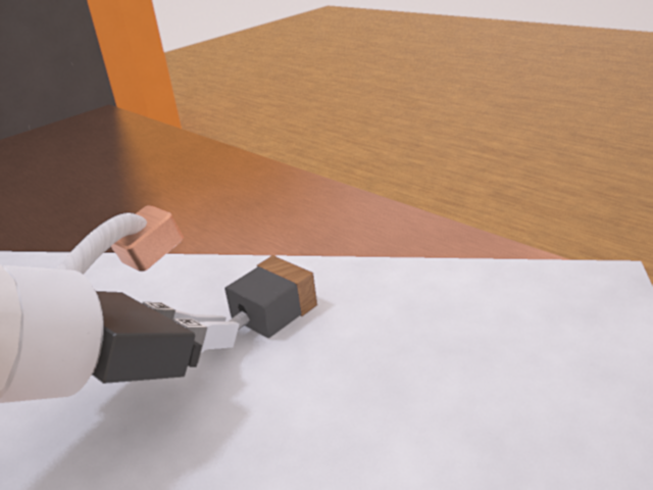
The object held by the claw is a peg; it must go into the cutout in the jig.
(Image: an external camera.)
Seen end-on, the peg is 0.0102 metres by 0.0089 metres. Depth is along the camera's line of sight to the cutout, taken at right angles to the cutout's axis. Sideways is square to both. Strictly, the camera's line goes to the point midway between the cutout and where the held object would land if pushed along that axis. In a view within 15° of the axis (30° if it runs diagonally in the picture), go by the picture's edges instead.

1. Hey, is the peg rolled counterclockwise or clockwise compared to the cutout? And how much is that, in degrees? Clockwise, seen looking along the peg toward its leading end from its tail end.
Unclear from this view: probably between 10° clockwise and 25° counterclockwise. I'd look again from closer, or from another side.
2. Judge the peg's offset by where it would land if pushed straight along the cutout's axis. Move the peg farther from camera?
Yes
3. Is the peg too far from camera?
No
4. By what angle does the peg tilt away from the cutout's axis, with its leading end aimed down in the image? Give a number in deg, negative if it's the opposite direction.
-1
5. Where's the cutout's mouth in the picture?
x=242, y=309
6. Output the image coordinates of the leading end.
x=244, y=317
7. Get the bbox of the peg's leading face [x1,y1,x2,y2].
[240, 311, 249, 322]
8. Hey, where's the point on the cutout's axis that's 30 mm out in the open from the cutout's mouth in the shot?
x=211, y=330
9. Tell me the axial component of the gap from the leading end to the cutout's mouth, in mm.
3 mm
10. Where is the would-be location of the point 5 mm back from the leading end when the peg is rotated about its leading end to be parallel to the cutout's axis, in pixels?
x=240, y=320
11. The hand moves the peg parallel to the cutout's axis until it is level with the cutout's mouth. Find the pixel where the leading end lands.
x=247, y=315
